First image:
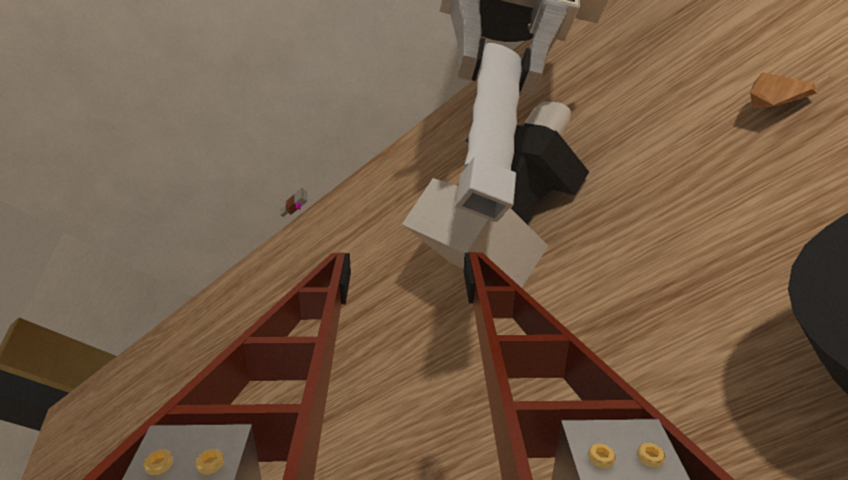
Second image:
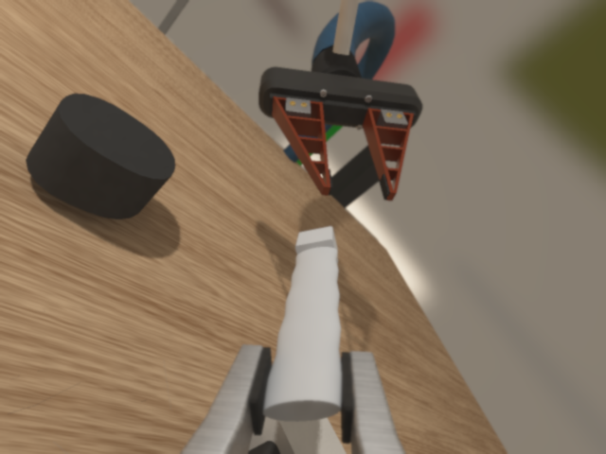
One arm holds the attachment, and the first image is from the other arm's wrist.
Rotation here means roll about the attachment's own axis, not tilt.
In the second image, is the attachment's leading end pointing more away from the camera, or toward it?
away
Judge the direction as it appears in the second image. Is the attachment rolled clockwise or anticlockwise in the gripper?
anticlockwise
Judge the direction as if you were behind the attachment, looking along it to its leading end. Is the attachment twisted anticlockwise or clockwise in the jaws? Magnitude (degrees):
13.4° anticlockwise
